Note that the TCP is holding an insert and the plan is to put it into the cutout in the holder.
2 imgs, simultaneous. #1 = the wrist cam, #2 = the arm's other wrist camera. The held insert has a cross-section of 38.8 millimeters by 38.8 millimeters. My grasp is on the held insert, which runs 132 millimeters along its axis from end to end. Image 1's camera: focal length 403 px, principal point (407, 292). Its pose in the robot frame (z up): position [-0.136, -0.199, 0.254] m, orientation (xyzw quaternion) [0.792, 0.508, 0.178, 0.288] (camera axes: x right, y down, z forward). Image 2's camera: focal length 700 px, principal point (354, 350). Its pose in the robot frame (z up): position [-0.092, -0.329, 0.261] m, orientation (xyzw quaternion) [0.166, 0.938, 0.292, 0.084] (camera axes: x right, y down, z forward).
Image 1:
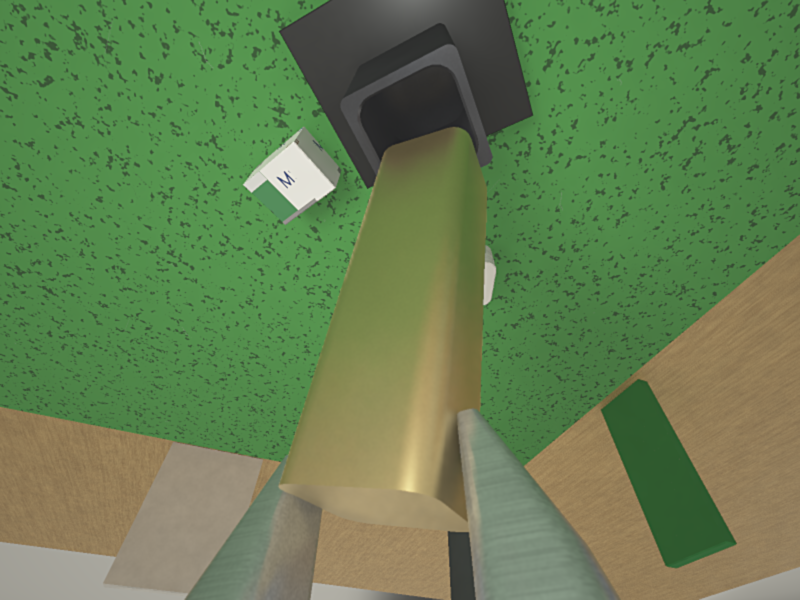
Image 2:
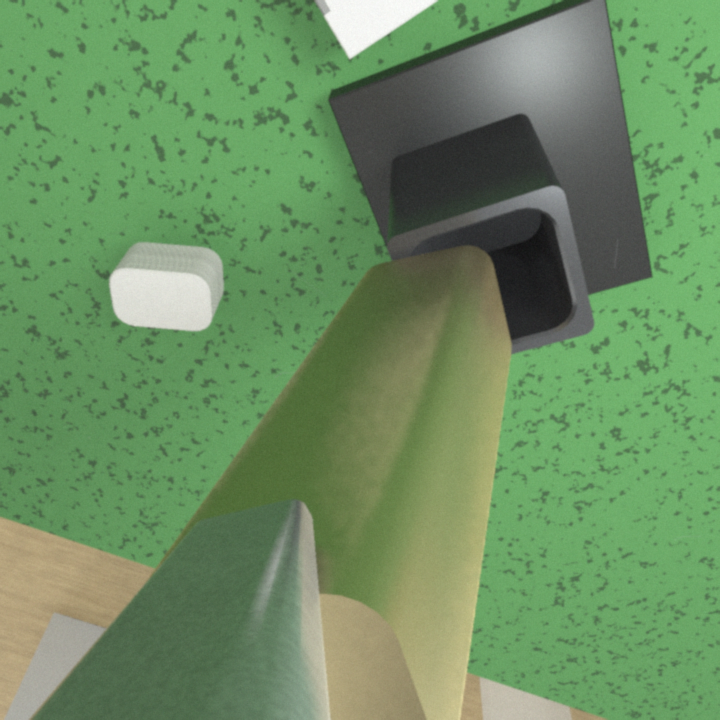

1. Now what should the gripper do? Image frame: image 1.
Tilt the insert's back end 9 degrees right and 11 degrees toward the camera, pivoting on its tip. Roll it 3 degrees counterclockwise, as seen from its back end. Move the insert 5.8 mm left and 16.8 mm toward the camera. Then push it straight in.

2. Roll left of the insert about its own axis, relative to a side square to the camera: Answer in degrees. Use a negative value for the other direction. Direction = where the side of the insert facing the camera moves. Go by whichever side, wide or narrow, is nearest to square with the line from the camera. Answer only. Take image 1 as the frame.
+28
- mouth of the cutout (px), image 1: (419, 133)
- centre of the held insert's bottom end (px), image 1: (435, 176)
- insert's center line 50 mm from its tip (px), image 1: (422, 258)
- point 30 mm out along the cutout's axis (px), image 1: (420, 160)
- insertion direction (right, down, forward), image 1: [0.01, -0.64, 0.77]
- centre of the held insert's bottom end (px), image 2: (436, 316)
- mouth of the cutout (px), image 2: (493, 287)
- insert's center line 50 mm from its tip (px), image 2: (403, 400)
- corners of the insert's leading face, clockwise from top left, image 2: (356, 268), (487, 240), (516, 364), (392, 383)
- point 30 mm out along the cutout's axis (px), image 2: (505, 345)
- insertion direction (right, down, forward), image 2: [0.06, -0.58, 0.82]
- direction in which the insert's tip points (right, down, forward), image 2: [0.25, -0.43, 0.86]
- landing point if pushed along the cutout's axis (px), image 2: (435, 304)
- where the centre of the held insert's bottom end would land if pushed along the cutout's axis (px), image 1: (435, 169)

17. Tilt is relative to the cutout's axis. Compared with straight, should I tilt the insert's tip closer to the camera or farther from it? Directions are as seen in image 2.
Closer to the camera.

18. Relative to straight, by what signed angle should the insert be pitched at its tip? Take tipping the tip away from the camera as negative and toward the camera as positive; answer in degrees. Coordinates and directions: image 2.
+11°
